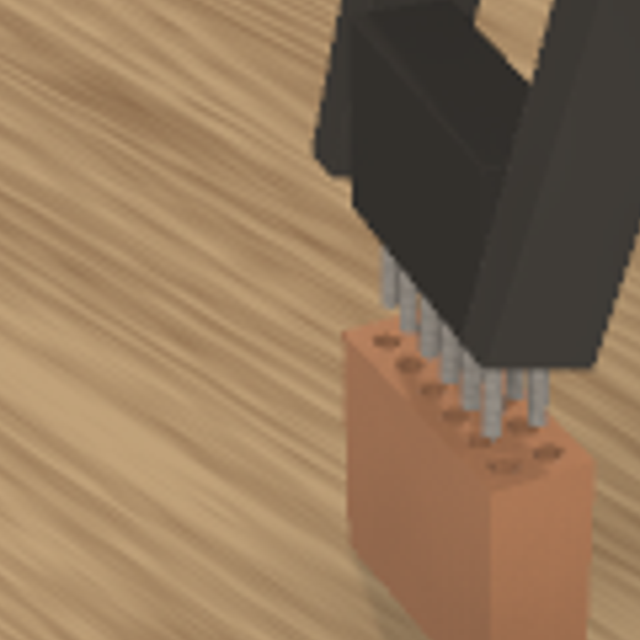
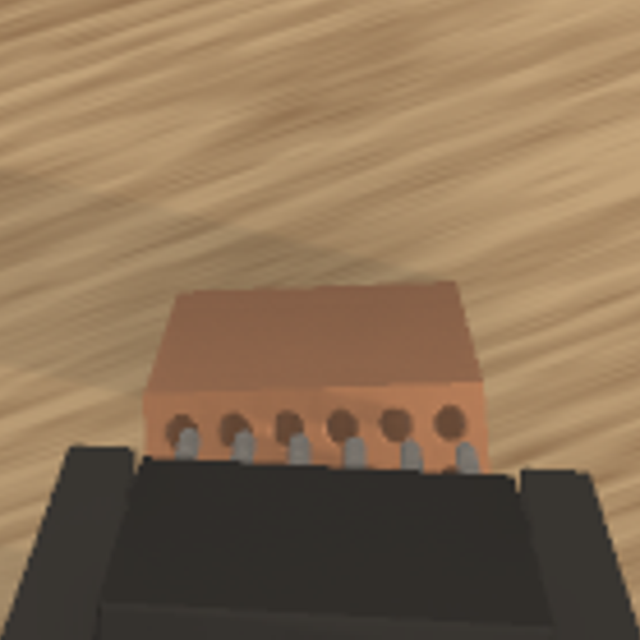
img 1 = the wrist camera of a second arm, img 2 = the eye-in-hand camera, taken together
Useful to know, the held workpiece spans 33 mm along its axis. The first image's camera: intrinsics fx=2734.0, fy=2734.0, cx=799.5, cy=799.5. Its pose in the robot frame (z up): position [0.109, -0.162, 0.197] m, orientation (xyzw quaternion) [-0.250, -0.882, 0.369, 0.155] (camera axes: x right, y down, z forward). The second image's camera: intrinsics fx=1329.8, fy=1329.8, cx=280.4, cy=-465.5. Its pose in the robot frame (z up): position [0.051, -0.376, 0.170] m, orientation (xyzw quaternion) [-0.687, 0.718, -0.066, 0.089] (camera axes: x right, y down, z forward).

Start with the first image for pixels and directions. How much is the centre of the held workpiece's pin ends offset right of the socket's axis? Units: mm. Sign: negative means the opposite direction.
-0.4

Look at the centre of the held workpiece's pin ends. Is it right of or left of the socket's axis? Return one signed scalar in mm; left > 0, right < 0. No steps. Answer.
0.4

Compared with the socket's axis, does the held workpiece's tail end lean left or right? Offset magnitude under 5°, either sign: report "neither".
neither

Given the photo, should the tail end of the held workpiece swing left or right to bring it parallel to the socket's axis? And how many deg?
1° left

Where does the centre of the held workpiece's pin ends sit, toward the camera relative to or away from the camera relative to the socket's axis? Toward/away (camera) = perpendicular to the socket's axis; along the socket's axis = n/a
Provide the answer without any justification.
Away

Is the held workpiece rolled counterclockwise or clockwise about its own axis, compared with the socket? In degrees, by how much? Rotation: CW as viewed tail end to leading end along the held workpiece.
4° clockwise

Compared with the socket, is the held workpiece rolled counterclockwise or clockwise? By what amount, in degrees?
4° clockwise
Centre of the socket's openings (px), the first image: [466, 394]
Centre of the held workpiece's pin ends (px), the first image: [462, 361]
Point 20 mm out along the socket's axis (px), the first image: [467, 229]
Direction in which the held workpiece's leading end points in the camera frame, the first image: [-0.10, 0.73, 0.68]
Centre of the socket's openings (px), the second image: [316, 460]
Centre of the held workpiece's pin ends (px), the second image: [326, 478]
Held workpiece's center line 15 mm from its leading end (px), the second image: [325, 568]
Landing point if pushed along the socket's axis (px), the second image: [326, 460]
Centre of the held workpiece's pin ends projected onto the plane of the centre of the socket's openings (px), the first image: [461, 389]
